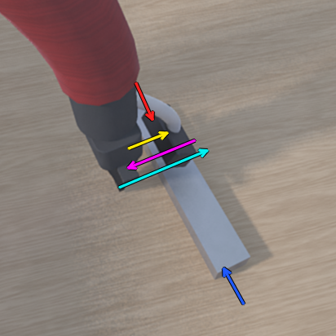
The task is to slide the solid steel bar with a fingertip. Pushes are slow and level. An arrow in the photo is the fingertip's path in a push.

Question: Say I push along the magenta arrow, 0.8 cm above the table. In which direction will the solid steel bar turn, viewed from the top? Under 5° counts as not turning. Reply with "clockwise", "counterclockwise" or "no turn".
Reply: counterclockwise
